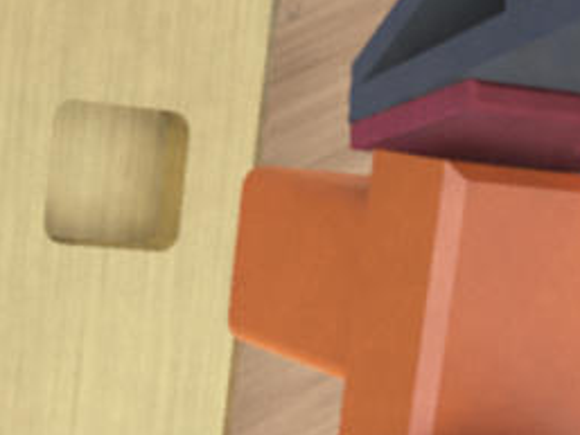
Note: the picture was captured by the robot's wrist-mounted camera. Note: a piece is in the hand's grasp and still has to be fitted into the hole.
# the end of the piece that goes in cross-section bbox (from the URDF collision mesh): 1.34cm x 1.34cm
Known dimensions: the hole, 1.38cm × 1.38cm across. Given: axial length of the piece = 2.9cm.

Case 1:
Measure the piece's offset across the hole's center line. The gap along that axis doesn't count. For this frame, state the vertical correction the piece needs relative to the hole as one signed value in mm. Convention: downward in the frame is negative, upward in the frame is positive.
+1.3 mm

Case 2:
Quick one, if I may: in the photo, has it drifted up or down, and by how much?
Down, 1.3 mm

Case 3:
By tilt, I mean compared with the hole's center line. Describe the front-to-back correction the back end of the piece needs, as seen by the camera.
Leaning toward the camera

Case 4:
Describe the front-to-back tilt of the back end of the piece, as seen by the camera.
Leaning away from the camera

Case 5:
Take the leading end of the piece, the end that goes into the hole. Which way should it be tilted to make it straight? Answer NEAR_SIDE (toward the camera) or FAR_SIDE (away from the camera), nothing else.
FAR_SIDE

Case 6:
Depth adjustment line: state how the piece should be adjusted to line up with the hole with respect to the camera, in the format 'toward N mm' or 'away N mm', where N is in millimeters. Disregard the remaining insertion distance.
toward 3.8 mm
